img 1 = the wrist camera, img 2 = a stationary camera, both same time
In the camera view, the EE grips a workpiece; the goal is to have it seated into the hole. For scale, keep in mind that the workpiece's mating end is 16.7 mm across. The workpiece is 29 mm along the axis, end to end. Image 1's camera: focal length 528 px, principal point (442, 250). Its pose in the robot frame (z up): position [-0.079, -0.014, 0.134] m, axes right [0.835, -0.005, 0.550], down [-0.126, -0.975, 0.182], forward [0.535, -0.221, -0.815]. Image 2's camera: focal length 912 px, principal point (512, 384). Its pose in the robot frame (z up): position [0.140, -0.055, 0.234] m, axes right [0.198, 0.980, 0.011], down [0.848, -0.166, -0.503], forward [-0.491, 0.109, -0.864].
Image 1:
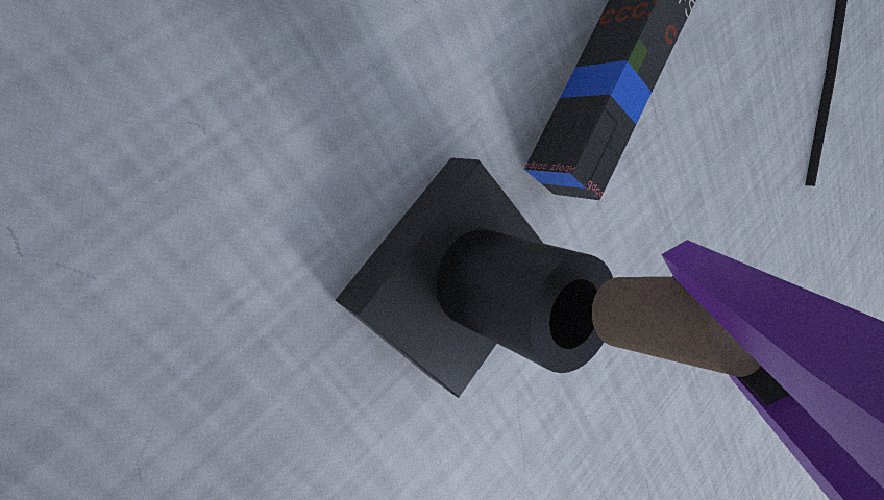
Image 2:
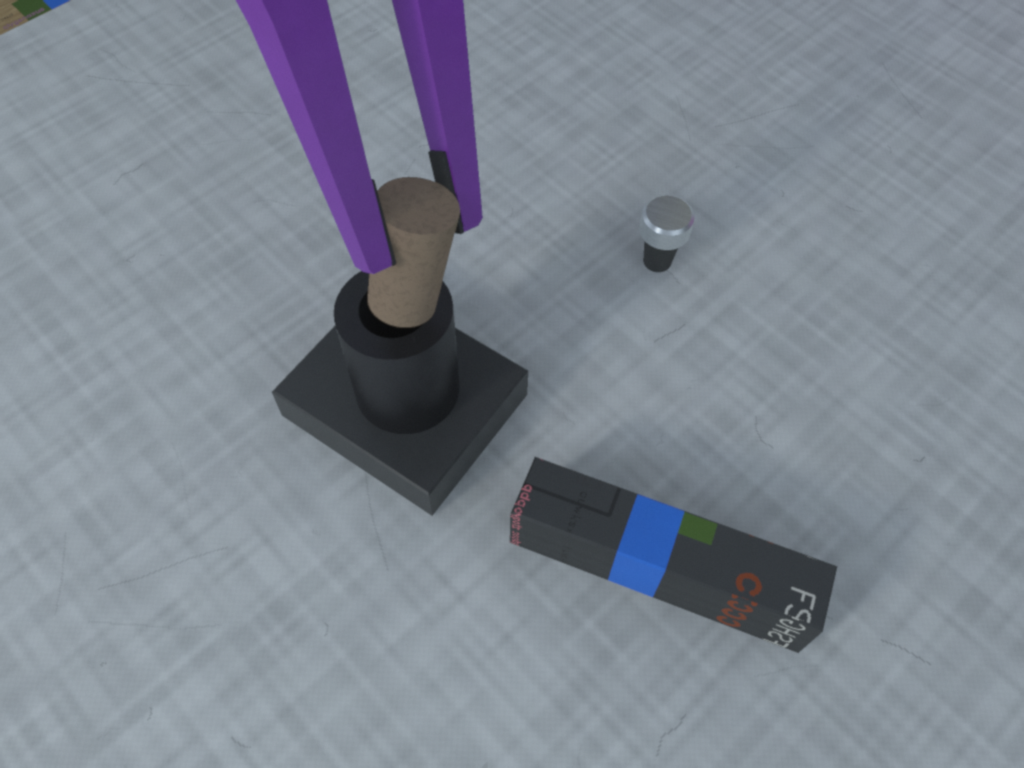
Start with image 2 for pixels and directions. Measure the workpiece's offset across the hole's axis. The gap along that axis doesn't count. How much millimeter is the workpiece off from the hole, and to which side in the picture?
2.2 mm to the right
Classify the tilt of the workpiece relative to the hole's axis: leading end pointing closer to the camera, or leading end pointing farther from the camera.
Closer
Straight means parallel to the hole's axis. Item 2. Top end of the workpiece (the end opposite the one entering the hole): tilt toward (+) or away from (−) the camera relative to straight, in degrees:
-6.4°
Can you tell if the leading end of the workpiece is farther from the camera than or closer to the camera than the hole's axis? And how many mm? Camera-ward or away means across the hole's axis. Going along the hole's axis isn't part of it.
4.4 mm closer
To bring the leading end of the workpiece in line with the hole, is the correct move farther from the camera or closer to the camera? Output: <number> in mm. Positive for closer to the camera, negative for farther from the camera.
-4.4
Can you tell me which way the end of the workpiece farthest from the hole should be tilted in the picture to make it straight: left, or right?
Left
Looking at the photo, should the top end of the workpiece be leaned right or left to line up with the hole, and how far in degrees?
Left, 12.5°
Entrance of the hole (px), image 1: (575, 314)
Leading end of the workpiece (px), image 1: (618, 311)
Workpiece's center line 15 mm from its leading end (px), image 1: (674, 318)
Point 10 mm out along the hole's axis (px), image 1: (610, 327)
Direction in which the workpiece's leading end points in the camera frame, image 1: [-0.44, 0.02, 0.90]
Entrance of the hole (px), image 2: (393, 308)
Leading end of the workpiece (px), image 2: (402, 301)
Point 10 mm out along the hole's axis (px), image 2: (389, 284)
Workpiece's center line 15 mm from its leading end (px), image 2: (409, 254)
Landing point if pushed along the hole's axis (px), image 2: (405, 322)
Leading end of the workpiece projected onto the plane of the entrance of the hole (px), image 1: (589, 302)
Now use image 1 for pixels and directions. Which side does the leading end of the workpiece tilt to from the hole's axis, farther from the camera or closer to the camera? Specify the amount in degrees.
10.9° farther
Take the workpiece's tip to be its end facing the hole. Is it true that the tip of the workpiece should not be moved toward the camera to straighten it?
No
